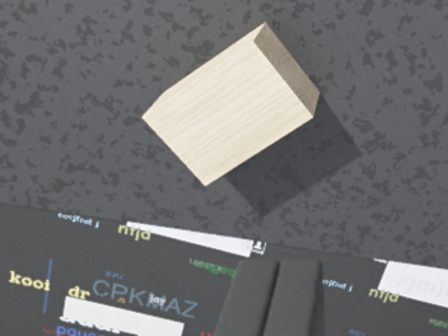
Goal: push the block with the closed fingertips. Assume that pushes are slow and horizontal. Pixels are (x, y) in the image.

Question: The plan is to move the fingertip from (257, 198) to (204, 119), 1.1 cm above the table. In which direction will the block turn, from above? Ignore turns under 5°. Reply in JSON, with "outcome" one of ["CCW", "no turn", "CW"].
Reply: {"outcome": "CW"}
